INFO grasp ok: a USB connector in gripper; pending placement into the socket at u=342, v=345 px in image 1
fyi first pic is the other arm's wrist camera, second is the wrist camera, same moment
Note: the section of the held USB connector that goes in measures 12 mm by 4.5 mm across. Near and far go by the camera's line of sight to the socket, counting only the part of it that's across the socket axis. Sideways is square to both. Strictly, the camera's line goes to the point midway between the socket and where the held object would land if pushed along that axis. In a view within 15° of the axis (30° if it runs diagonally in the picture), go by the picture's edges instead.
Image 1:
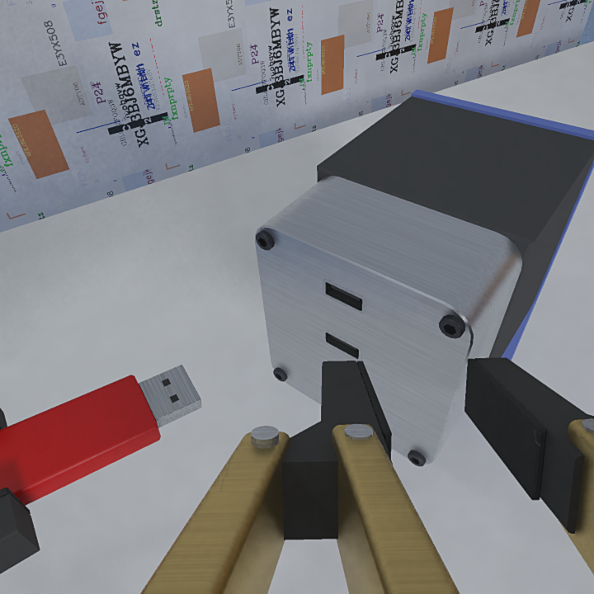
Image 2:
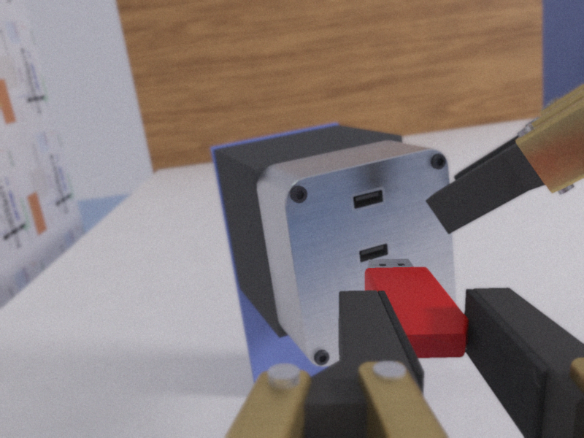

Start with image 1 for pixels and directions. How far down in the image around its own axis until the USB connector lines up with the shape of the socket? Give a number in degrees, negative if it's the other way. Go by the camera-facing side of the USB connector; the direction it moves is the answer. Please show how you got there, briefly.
Across its tip, its midline runs from (182, 368) to (201, 403)
Matched to the socket, that would run from (183, 370) to (201, 401)
So it's rolled about 8° down in the image
Final answer: -8

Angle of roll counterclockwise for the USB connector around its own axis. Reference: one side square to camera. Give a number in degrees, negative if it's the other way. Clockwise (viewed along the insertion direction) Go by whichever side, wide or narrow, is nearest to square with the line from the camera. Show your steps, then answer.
Across its tip, its midline runs from (182, 368) to (201, 403)
Square to the camera, that would run from (182, 364) to (201, 406)
So it's rolled about 31° counterclockwise
Final answer: 31

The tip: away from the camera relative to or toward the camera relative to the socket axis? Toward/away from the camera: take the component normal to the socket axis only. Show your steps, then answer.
Image 1: tip at (192, 385), socket at (342, 345)
Image 2: tip at (388, 266), socket at (373, 252)
Let g be the gap along the axis, d the offset away from image 1's camera, and s the offset to the right in image 1
s ≈ -22.5 mm
In image 1 it looks 33.8 mm out along the axis: 0.84 g + 0.53 d + 0.05 s = 33.8
In image 2 it looks 1.3 mm across the axis (down is positive): 0.98 d - 0.2 s = 1.3
Solving: g = 43.6 mm, d = -3.3 mm
Final answer: Toward

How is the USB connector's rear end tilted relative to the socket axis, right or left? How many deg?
Left, 20°

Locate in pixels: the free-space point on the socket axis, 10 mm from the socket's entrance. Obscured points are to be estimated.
(323, 366)

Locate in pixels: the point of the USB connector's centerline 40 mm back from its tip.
(28, 459)

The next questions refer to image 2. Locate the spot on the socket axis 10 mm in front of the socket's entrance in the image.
(387, 260)

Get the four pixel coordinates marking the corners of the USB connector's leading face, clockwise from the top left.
(368, 259), (408, 258), (408, 272), (367, 273)

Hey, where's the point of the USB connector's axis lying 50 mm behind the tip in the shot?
(431, 339)

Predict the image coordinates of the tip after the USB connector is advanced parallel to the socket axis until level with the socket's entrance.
(327, 230)

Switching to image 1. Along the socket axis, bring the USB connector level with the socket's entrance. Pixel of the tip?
(294, 290)
